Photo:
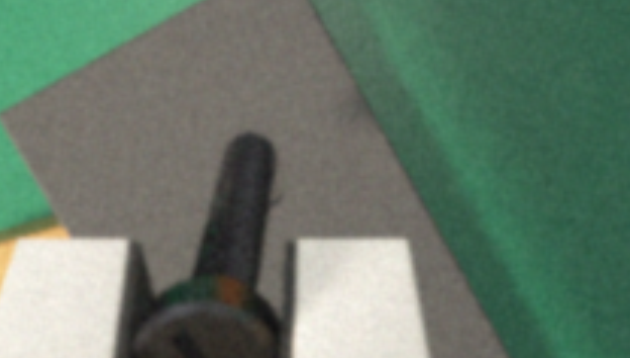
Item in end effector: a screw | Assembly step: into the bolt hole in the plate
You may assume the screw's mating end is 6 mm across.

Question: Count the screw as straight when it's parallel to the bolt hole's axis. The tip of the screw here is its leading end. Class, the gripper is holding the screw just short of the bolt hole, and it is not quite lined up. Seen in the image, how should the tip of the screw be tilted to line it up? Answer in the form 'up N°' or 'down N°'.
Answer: down 15°
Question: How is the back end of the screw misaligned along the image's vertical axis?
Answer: Tilted down
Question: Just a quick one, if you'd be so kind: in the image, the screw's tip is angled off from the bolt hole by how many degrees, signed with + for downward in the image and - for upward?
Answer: -15°
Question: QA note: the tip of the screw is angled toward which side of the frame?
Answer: Right
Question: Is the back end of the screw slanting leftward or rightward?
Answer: It slants leftward.
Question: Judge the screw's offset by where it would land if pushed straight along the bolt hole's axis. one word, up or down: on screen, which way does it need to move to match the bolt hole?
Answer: down
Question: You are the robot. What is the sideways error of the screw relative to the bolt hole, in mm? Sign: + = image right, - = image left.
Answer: -1 mm
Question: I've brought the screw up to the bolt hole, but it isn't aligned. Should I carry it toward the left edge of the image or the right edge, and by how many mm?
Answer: The right edge, 1 mm
